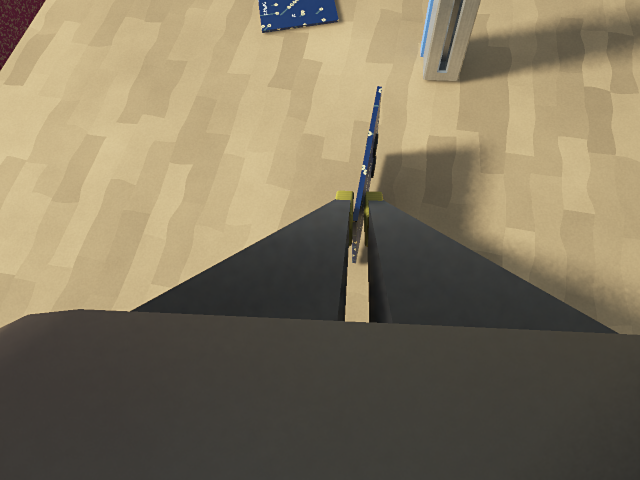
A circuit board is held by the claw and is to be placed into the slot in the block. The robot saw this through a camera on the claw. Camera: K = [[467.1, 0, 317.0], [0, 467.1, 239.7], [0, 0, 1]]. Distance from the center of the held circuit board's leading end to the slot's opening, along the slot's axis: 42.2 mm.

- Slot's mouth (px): (451, 34)
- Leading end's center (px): (376, 120)
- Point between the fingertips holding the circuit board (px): (358, 204)
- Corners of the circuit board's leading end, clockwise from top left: (377, 85), (382, 86), (376, 148), (372, 148)
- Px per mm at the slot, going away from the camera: 2.1
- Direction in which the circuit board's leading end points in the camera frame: [0.20, -0.91, 0.35]
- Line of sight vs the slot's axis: 41 deg
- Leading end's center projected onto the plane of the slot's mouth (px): (383, 37)

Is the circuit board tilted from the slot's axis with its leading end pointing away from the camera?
No

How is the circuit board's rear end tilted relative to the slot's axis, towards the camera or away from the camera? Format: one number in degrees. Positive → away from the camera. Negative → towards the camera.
3

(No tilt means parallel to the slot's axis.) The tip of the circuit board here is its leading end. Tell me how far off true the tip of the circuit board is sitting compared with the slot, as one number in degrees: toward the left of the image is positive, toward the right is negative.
-5°
